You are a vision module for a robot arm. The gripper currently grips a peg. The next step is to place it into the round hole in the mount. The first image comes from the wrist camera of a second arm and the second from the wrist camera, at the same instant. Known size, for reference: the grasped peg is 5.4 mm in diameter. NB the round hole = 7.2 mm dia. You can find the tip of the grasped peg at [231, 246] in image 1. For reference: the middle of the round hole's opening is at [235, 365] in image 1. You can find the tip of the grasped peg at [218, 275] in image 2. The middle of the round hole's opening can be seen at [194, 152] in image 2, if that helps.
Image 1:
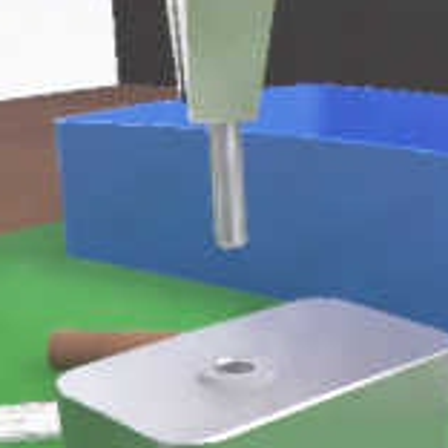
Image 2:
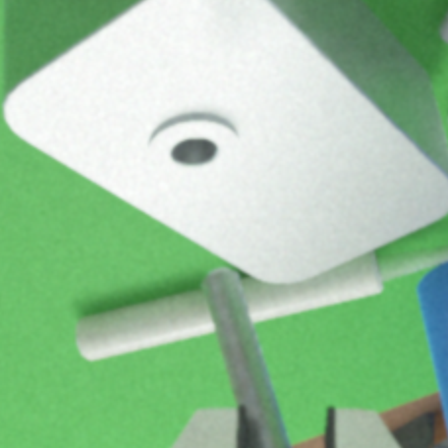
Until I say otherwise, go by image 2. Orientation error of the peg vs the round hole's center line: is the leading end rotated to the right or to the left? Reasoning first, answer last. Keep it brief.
Leading end at [218, 275]
20 mm back along its center line: [255, 400]
If it were straight, that would be at [233, 404]
The difference has a component of 22.7 px to the right
At about 7.56 px/mm, that's 22.7 / 7.56 = 3.0 mm
Its rear end leans asin(3.0 / 20) = 9° that way, so its leading end points to the left
Final answer: left

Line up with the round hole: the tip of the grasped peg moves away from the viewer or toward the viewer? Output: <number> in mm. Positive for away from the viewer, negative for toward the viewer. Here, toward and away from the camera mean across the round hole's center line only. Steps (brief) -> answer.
Image 2: leading end at [218, 275], round hole at [194, 152]
Image 1: leading end at [231, 246], round hole at [235, 365]
Let g be the gap along the axis, d the offset away from image 2's camera, and s the offset to the right in image 2
s ≈ 1.4 mm
In image 2 it looks 17.4 mm out along the axis: 0.79 g + 0.61 d = 17.4
In image 1 it looks -0.1 mm across the axis (right is positive): 0.99 d - 0.11 s = -0.1
Solving: g = 22.0 mm, d = 0.1 mm
Final answer: -0.1
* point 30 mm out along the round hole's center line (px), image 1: [229, 202]
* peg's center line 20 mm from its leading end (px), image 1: [224, 132]
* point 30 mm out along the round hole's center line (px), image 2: [214, 326]
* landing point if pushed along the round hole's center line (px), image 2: [203, 151]
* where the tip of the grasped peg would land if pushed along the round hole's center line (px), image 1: [234, 363]
